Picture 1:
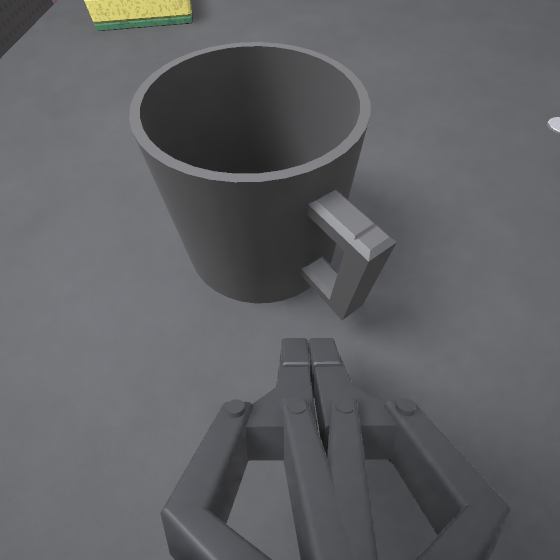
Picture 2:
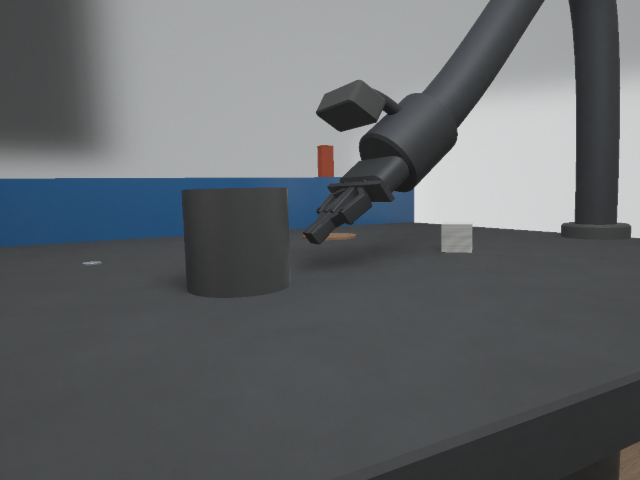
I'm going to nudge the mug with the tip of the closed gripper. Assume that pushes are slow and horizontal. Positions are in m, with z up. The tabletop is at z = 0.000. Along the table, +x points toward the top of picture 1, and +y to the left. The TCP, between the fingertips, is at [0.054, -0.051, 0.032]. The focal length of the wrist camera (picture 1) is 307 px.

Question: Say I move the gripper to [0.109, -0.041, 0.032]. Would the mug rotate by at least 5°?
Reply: No.

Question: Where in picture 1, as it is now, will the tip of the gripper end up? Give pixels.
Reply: [281, 232]

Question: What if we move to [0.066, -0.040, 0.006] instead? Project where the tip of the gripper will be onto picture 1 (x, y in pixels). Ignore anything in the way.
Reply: [278, 345]

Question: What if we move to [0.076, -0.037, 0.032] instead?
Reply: [270, 299]

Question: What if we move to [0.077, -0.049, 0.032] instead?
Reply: [300, 296]

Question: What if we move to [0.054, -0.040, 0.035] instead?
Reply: [276, 352]

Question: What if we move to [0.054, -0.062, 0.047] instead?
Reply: [348, 341]

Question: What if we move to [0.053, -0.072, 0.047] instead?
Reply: [380, 345]
